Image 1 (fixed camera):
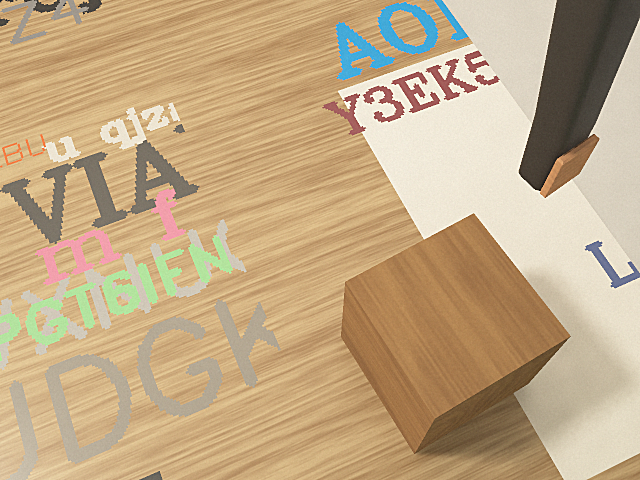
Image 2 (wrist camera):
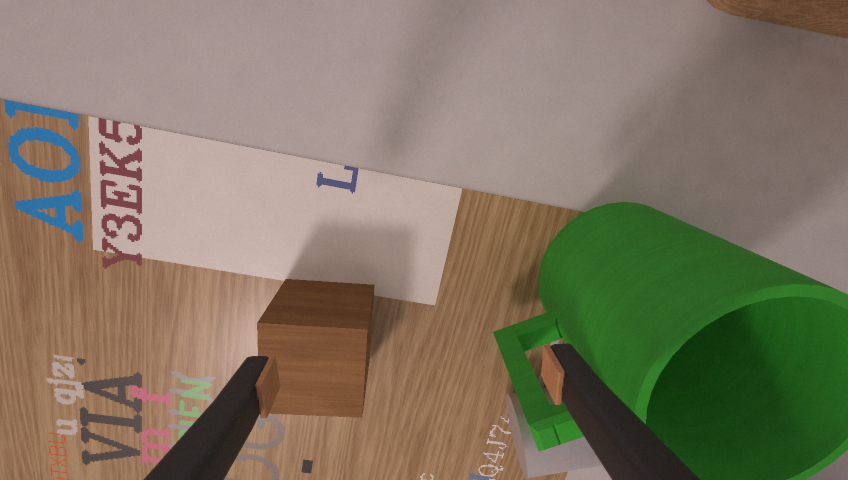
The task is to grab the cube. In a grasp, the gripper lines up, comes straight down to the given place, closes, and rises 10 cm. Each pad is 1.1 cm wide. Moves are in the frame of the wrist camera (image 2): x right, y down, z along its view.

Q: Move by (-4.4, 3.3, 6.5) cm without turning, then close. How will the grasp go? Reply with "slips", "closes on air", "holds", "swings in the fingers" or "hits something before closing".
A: slips

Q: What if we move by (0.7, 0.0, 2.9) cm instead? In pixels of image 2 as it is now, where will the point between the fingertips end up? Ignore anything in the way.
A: (431, 343)

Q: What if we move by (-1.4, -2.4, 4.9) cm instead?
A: (381, 275)

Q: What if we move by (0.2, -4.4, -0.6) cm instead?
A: (418, 223)
